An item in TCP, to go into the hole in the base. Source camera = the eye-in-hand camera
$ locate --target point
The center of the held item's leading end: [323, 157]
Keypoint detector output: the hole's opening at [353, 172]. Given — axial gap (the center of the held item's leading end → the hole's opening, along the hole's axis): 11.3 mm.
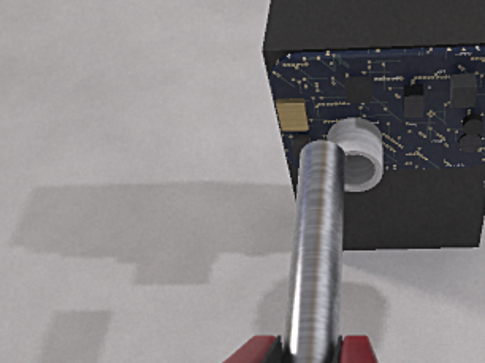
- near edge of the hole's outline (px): [355, 156]
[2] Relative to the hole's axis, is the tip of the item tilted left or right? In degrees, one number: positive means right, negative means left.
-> 0
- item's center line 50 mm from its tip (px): [313, 309]
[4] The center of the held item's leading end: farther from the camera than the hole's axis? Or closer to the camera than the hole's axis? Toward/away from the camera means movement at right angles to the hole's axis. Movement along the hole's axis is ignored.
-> closer
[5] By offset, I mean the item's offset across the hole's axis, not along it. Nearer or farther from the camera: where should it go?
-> farther
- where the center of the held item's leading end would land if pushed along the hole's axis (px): [325, 129]
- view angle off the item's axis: 45 deg
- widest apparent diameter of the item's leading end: 46 px
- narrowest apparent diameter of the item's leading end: 33 px
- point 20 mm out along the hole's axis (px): [352, 220]
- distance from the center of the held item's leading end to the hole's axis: 1.9 cm
